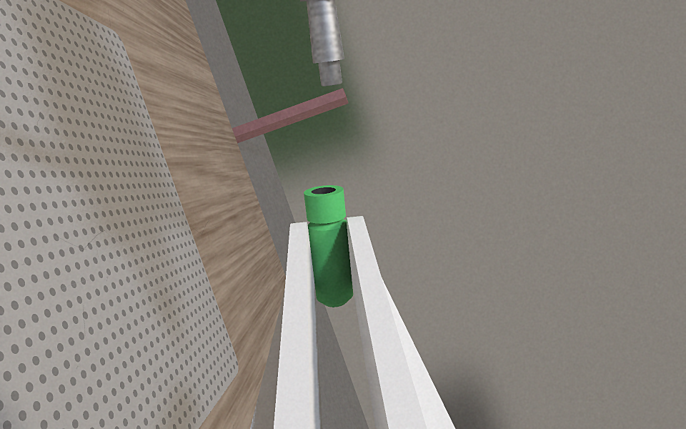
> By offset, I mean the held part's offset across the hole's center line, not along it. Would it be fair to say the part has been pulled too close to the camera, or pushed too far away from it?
pushed

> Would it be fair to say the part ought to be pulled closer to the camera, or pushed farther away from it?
pulled

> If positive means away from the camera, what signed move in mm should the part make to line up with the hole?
-9.3 mm

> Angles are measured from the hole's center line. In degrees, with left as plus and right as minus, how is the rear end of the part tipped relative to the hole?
+2°

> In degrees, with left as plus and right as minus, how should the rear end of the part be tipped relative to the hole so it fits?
-2°

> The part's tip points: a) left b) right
b

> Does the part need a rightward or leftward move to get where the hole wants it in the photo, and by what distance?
Leftward, 4.1 mm
